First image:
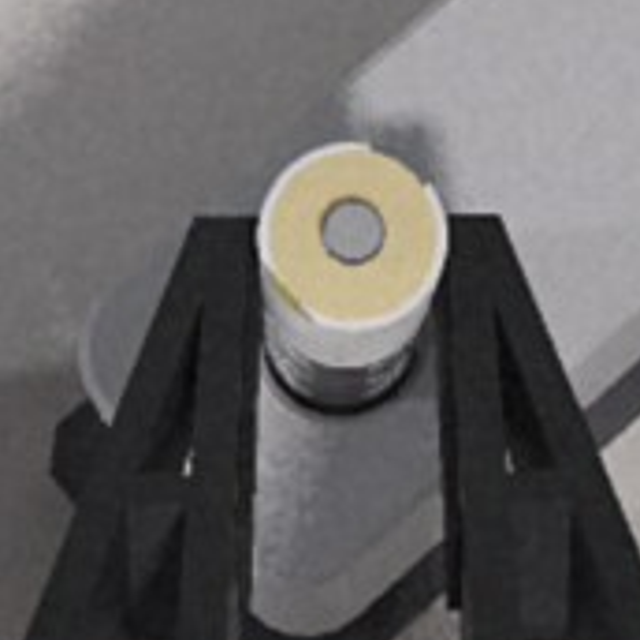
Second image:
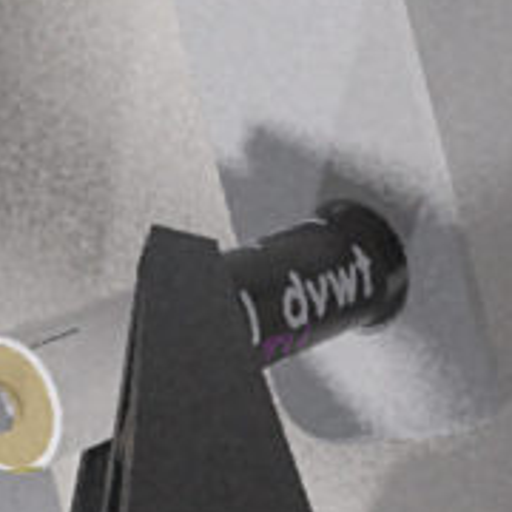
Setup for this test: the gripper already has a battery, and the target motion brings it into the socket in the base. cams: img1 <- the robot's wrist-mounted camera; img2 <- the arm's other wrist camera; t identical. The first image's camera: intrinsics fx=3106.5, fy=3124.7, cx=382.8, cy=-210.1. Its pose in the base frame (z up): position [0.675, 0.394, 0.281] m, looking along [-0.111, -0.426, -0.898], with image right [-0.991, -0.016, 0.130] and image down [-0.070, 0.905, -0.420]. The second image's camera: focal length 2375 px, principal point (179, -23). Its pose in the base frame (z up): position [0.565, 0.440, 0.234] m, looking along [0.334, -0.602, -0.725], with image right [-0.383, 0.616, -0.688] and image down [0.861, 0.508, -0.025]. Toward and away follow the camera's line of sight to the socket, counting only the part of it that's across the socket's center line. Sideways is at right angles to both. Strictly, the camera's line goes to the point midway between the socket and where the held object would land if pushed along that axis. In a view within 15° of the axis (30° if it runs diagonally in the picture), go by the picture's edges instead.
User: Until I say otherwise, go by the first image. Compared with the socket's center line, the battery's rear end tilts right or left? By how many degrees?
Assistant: right, 1°
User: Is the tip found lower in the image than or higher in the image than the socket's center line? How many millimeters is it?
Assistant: 0 mm
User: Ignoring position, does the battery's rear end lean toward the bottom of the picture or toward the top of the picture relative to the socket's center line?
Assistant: down
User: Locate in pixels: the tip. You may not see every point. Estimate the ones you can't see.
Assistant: (340, 328)
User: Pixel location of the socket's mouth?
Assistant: (340, 335)
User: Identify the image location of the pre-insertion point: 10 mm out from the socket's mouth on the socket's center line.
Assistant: (339, 312)
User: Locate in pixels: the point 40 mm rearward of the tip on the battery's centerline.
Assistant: (351, 244)
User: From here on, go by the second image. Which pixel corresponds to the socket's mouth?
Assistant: (353, 267)
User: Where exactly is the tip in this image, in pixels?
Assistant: (341, 269)
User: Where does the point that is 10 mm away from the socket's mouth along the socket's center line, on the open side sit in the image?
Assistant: (283, 294)
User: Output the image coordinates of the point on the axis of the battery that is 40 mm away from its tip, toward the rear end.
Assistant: (40, 392)
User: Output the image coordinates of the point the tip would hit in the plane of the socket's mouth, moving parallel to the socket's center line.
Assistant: (351, 265)
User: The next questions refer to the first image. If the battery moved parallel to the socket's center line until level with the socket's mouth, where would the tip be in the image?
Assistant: (340, 331)
